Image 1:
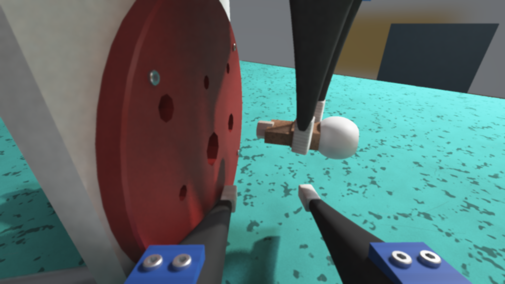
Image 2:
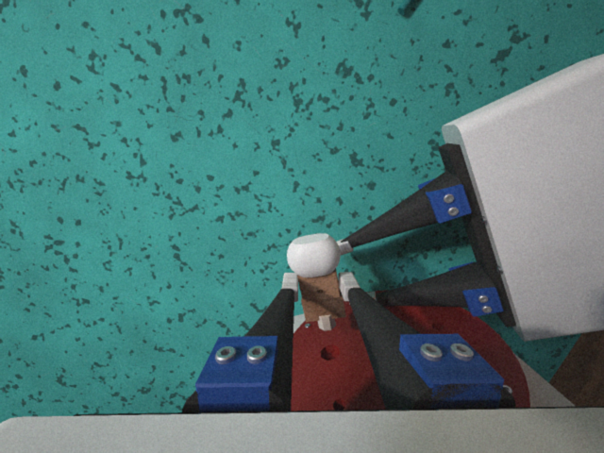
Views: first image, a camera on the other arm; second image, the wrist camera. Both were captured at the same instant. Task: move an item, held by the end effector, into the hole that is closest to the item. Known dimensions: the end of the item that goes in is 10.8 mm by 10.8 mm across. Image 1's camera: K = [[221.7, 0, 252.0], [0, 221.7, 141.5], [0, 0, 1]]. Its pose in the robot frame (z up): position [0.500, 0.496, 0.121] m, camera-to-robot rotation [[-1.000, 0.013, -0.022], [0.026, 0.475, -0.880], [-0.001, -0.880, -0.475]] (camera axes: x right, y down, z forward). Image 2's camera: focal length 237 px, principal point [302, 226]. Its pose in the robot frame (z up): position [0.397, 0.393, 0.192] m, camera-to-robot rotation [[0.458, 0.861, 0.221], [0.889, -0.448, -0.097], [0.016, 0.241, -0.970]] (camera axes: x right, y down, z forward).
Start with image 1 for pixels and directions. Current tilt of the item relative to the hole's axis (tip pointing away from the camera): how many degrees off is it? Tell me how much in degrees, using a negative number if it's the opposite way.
3
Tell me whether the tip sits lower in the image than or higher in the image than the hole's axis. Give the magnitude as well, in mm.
lower, 2.7 mm
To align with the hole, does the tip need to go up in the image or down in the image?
up
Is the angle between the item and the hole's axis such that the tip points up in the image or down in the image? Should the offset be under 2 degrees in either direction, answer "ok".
ok
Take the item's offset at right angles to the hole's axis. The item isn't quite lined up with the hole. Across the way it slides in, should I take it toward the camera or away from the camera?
away
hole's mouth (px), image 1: [230, 123]
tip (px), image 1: [258, 129]
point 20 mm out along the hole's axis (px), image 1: [259, 125]
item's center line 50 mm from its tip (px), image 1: [338, 137]
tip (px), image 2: [327, 325]
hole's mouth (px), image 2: [330, 352]
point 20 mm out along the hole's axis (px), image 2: [322, 326]
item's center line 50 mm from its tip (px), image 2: [313, 253]
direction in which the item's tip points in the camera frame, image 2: [0.20, 0.95, 0.24]
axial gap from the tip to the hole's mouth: 19.3 mm
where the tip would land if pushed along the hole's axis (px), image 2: [334, 349]
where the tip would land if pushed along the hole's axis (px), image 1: [229, 127]
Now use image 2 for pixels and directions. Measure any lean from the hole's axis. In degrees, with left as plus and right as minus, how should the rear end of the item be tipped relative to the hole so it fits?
+4°
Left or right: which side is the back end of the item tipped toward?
Right
